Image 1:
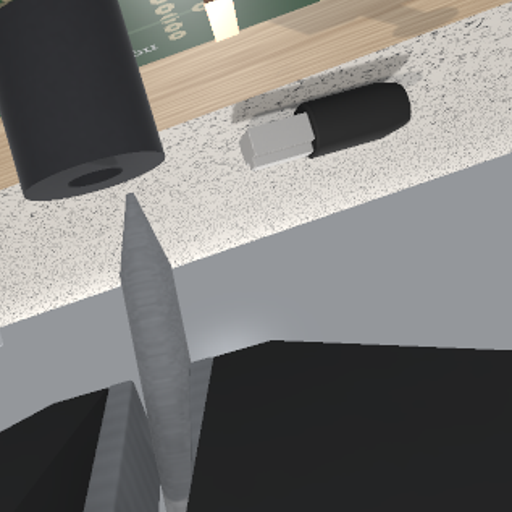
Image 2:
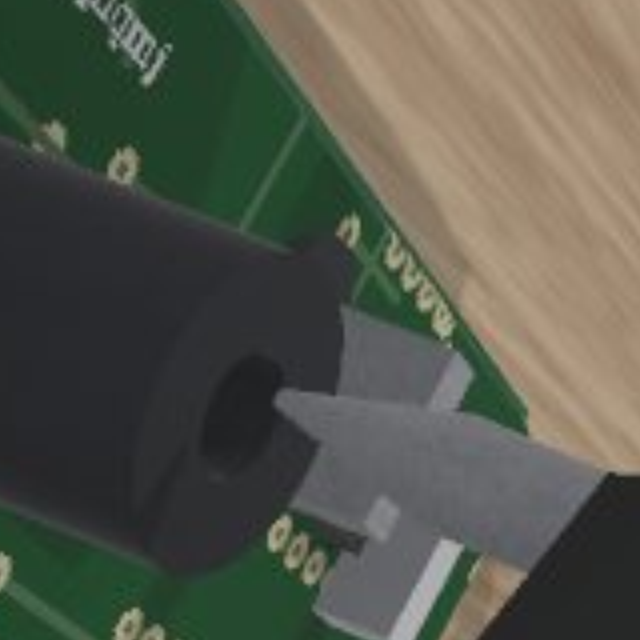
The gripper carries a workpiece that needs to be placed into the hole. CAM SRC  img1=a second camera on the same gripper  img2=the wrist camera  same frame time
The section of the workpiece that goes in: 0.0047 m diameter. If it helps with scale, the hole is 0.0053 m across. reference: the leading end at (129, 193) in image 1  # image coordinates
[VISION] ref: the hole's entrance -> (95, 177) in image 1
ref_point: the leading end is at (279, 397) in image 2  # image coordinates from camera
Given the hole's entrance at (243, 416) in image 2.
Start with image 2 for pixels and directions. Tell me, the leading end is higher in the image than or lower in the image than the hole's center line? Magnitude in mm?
1.2 mm higher
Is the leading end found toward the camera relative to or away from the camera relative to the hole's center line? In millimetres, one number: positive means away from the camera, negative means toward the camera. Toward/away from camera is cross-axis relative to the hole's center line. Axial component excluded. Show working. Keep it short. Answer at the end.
Image 2: leading end at (279, 397), hole at (243, 416)
Image 1: leading end at (129, 193), hole at (95, 177)
Let g be the gap along the axis, d the offset away from image 2's camera, and s the offset downward in image 2
s ≈ -1.2 mm
In image 2 it looks 0.9 mm out along the axis: 0.88 g + 0.47 d = 0.9
In image 1 it looks 2.6 mm across the axis (right is positive): -0.89 d - 0.45 s = 2.6
Solving: g = 2.3 mm, d = -2.3 mm
Answer: -2.3
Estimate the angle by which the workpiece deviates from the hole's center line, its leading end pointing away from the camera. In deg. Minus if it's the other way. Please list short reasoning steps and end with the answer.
If it were straight, the workpiece would be seen about 62° from end-on
It's seen about 67° from end-on
Its tail end leans 67 - 62 = 5° away from the camera, so its leading end points toward the camera
Answer: -5
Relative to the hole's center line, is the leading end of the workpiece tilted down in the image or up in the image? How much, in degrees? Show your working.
Leading end at (279, 397)
10 mm back along its center line: (525, 504)
If it were straight, that would be at (520, 494)
The difference has a component of 8.3 px down in the image
At about 27.01 px/mm, that's 8.3 / 27.01 = 0.3 mm
Its tail end leans asin(0.3 / 10) = 2° that way, so its leading end points up in the image
Answer: 2° up
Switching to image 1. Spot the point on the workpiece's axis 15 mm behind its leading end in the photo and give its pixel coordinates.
(163, 359)
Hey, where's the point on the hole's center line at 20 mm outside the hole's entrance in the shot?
(159, 394)
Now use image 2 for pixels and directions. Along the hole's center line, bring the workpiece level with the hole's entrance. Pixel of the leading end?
(225, 376)
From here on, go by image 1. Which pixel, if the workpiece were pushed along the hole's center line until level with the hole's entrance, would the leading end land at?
(122, 169)
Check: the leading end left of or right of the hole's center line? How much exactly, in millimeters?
2.6 mm right
